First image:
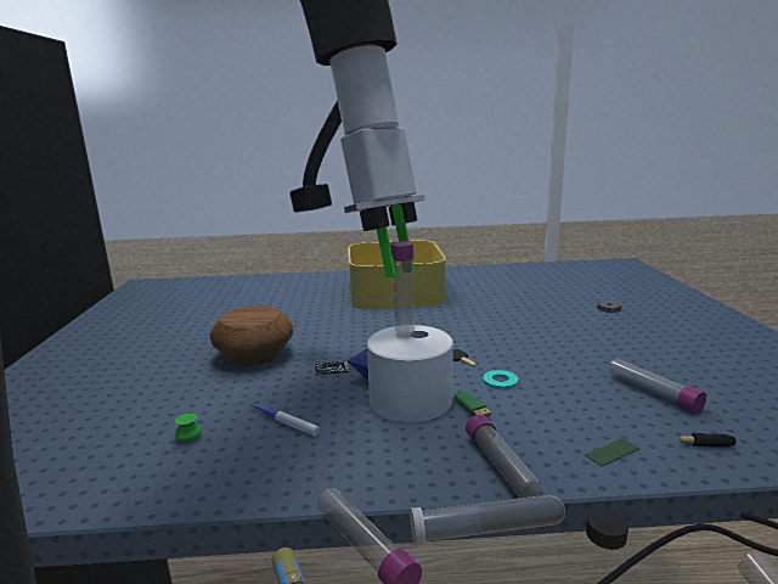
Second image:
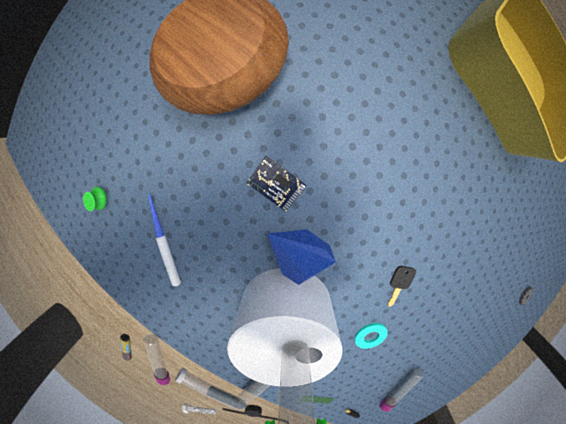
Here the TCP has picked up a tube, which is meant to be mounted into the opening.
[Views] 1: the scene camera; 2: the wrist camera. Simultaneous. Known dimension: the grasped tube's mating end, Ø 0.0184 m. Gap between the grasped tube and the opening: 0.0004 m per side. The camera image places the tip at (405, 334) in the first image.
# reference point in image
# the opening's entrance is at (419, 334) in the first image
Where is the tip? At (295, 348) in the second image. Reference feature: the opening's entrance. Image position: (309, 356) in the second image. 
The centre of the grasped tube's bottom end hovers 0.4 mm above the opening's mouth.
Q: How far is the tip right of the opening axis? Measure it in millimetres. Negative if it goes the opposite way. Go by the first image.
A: -13.4
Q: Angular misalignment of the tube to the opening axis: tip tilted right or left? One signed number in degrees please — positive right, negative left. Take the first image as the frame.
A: 1
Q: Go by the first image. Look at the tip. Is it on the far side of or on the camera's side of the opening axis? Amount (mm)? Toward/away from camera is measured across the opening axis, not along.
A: camera's side, 1.3 mm
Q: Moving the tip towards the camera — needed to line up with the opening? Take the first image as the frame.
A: no
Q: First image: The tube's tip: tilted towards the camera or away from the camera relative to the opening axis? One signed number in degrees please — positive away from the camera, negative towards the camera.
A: -1
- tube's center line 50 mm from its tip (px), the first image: (403, 285)
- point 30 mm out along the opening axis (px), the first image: (418, 305)
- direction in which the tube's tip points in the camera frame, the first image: [0.05, 0.96, 0.29]
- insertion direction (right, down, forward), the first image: [0.03, 0.95, 0.31]
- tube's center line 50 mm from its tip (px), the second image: (296, 411)
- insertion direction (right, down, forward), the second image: [0.03, -0.26, 0.96]
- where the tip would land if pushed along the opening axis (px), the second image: (295, 348)
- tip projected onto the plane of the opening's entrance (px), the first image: (405, 335)
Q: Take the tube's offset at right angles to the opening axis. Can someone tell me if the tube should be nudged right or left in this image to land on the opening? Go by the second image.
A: It should be nudged right.
